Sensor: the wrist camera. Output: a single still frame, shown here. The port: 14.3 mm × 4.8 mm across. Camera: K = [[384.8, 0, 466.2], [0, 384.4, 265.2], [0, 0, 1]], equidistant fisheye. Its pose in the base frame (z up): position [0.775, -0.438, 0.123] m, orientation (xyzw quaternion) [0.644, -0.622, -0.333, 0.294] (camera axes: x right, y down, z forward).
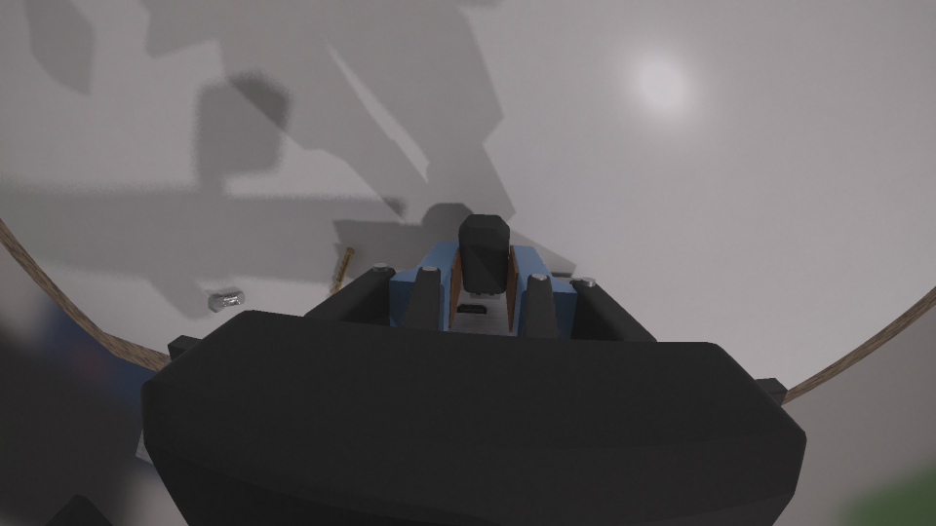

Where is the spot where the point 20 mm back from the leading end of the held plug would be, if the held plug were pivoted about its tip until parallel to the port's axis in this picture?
(487, 269)
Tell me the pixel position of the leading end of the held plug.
(485, 295)
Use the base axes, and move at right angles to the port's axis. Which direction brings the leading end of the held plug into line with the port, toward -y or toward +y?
+y
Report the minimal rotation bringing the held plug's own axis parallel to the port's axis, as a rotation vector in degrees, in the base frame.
[0, 0, -3]
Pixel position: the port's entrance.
(471, 308)
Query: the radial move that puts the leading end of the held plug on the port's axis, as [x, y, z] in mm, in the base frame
[0.0, 6.1, 3.9]
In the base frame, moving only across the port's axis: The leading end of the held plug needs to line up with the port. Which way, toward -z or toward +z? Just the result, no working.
+z
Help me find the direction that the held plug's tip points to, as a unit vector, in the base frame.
[-1.00, -0.05, 0.00]
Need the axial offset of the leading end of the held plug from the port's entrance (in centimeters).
0.65 cm
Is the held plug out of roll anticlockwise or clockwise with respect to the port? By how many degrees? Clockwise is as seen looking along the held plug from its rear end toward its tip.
Clockwise, 1.2°
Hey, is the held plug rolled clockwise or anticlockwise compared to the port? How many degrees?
Clockwise, 1.2°
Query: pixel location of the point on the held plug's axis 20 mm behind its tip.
(485, 269)
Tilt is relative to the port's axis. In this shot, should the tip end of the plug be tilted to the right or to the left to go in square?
It should be tilted to the left.
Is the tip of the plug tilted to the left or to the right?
The tip is tilted to the right.
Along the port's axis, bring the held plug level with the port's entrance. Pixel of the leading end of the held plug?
(484, 302)
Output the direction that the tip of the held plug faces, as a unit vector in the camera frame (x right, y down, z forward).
[0.05, 0.61, 0.79]
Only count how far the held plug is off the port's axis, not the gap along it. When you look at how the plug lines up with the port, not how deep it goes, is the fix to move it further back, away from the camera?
No
